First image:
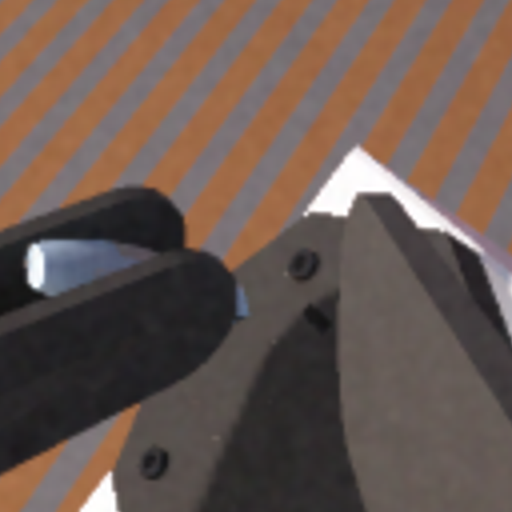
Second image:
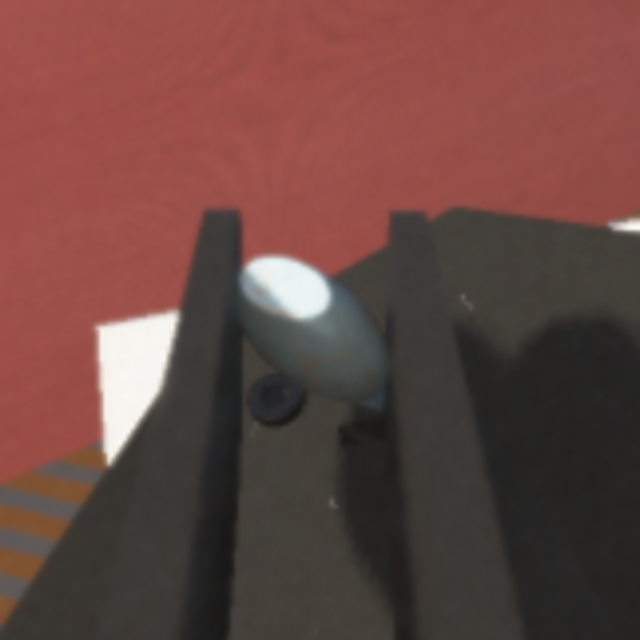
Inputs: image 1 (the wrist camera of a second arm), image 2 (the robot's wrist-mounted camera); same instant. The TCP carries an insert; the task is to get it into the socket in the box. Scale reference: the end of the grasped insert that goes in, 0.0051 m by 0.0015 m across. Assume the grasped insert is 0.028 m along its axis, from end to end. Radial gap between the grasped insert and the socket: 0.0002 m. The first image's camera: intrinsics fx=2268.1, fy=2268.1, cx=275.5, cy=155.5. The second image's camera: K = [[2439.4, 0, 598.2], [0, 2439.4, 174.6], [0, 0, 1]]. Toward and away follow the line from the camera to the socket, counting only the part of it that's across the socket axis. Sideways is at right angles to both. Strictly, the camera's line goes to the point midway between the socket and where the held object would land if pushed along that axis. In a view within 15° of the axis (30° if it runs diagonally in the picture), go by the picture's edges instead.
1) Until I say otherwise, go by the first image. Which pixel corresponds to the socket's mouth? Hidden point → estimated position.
[316, 318]

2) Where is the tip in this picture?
[243, 302]

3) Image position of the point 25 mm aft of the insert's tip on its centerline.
[59, 270]

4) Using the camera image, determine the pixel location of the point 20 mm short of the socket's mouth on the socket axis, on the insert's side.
[204, 250]

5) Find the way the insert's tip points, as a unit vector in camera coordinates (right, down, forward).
[0.79, 0.18, 0.59]

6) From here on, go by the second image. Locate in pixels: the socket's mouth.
[376, 428]

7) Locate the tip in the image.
[351, 392]

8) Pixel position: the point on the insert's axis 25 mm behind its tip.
[293, 301]

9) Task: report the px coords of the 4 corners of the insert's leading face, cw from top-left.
[328, 374], [381, 393], [375, 409], [322, 390]

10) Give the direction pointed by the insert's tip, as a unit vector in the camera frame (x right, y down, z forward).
[0.04, 0.30, 0.95]

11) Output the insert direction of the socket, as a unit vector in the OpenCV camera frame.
[0.09, 0.56, 0.82]

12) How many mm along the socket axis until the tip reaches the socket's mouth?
11 mm

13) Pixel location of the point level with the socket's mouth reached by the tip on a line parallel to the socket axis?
[377, 463]

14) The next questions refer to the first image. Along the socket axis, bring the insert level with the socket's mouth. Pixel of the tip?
[300, 337]

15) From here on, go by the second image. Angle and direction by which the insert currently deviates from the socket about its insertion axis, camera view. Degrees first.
30.8° clockwise

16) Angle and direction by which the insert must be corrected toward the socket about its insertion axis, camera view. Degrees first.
30.8° counterclockwise

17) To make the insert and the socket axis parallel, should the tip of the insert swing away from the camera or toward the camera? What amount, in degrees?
toward, 16.8 deg

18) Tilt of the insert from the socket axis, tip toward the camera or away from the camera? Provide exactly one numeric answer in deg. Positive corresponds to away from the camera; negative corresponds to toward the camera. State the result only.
16.8

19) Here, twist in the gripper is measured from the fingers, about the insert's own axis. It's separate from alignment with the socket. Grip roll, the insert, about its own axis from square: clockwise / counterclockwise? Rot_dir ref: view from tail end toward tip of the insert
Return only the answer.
clockwise

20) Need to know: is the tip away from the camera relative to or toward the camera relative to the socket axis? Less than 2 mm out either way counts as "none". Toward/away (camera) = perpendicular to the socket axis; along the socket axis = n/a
toward

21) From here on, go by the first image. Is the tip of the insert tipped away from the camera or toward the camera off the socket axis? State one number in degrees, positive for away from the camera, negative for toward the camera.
-2.7

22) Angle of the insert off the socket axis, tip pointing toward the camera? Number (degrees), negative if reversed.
2.7

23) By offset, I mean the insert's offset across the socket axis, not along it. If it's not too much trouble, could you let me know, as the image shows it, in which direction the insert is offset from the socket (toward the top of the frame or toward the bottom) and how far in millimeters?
Toward the bottom of the frame, 3 mm
